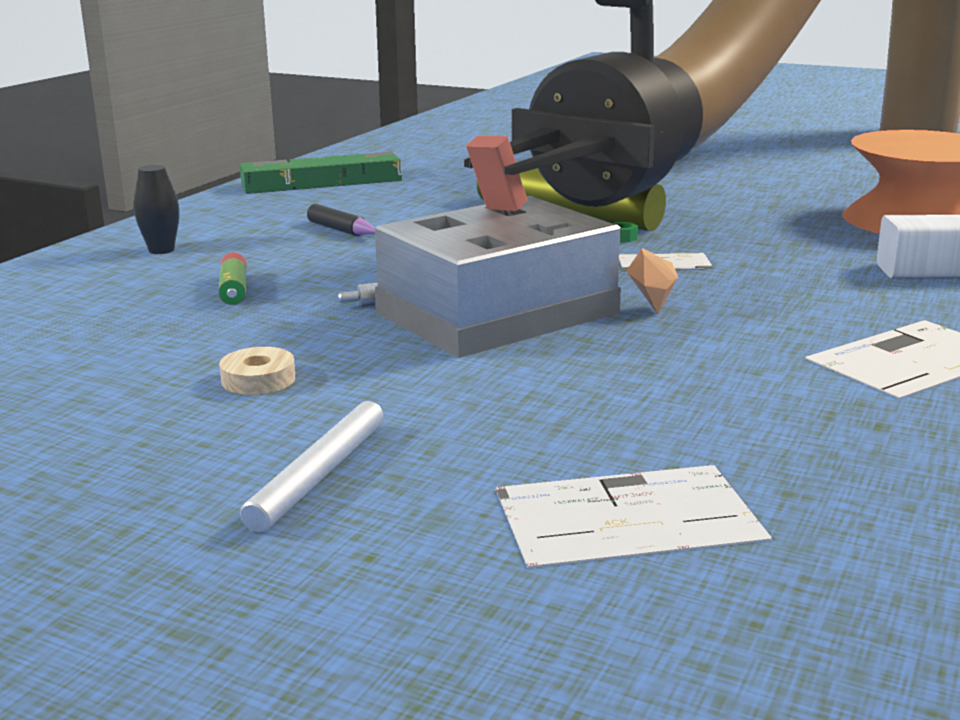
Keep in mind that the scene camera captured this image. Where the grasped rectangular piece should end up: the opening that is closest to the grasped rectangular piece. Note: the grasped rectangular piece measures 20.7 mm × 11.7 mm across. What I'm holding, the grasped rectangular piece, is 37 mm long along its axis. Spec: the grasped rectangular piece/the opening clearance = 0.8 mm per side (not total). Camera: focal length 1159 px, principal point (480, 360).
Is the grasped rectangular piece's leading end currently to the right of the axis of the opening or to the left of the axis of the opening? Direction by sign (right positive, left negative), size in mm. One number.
0.7

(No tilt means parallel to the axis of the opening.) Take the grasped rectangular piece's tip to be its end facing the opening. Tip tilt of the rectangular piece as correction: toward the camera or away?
As correction, the tip should be tilted 12° toward the camera.

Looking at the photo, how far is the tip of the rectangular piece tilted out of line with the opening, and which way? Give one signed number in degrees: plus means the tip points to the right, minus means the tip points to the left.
16°

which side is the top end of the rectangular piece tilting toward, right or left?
left

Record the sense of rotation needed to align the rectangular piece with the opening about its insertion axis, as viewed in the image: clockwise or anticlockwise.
clockwise

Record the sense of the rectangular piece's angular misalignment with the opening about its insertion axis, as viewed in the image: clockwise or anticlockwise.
anticlockwise

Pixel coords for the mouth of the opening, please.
(505, 209)

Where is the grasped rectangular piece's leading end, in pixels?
(506, 204)

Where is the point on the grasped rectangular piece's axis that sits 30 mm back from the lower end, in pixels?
(490, 153)

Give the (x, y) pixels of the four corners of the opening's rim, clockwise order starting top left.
(483, 207), (503, 203), (528, 212), (507, 216)

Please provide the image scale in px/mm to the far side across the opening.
0.5

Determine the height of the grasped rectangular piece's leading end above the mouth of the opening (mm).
3.0 mm

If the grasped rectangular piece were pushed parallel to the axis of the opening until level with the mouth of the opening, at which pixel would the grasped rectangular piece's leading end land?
(506, 209)

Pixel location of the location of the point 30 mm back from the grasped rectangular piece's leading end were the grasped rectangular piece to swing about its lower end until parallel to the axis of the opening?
(506, 147)
